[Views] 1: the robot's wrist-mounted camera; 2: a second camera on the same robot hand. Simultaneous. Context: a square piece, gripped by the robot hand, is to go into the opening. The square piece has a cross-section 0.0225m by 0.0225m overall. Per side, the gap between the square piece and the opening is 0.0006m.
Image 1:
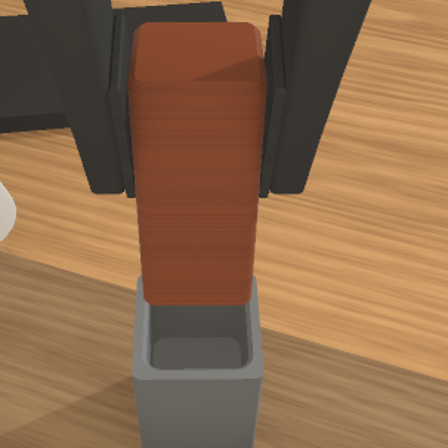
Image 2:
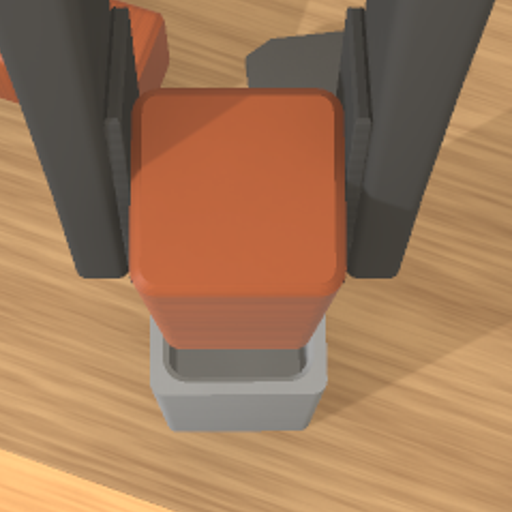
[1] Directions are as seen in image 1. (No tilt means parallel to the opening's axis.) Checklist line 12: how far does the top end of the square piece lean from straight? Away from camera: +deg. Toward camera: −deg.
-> 6°
